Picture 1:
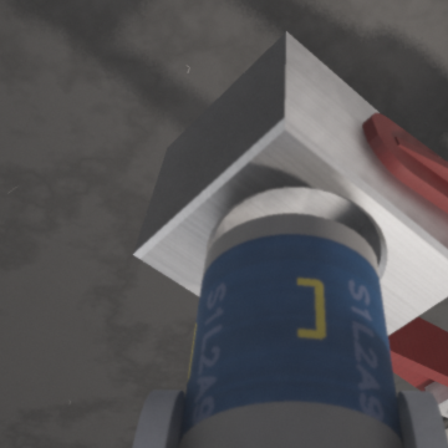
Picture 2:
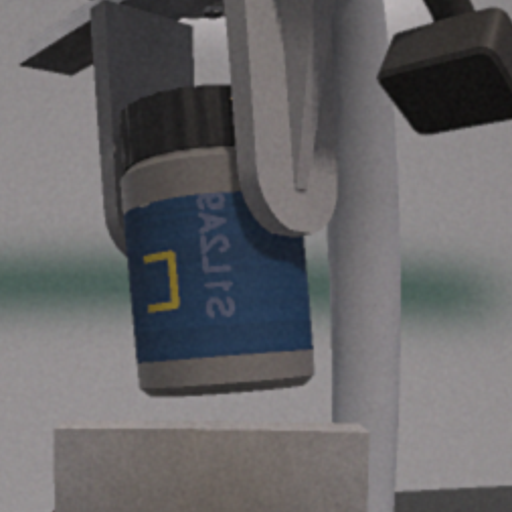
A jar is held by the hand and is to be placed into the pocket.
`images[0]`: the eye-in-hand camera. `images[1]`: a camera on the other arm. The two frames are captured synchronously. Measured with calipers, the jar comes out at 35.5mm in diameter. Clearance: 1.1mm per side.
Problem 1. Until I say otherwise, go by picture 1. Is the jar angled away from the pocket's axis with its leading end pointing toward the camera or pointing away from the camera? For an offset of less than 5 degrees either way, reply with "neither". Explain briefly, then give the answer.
If it were straight, the jar would be seen about 45° from end-on
It's seen about 52° from end-on
Its rear end leans 52 - 45 = 7° away from the camera, so its leading end points toward the camera
Answer: toward
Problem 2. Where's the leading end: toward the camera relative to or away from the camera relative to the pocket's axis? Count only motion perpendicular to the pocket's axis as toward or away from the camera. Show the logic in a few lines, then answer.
Picture 1: leading end at [290, 264], pocket at [296, 259]
Picture 2: leading end at [227, 389], pocket at [213, 422]
Let g be the gap along the axis, d the offset away from picture 1's camera, and s the offset to the right in picture 1
s ≈ -1.3 mm
In picture 1 it looks 1.1 mm out along the axis: 0.7 g + 0.71 d = 1.1
In picture 2 it looks 6.6 mm out along the axis: 1.0 g + 0.01 s = 6.6
Solving: g = 6.6 mm, d = -5.0 mm
Answer: toward
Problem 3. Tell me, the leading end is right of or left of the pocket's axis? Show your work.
Leading end at [290, 264], pocket at [296, 259]
Gap along the axis ≈ 6.6 mm
Pushed straight in, it lands at [290, 242]
Its miss has a component of 5.8 px left
Scale that way ≈ 4.57 px/mm
Offset = 5.8 / 4.57 = 1.3 mm
Answer: left
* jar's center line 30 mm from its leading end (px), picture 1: [290, 413]
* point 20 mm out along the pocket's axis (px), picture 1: [297, 335]
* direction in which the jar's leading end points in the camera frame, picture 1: [0.00, -0.59, 0.81]
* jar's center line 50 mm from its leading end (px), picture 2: [206, 146]
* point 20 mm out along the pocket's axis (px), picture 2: [214, 320]
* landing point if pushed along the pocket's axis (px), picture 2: [227, 422]
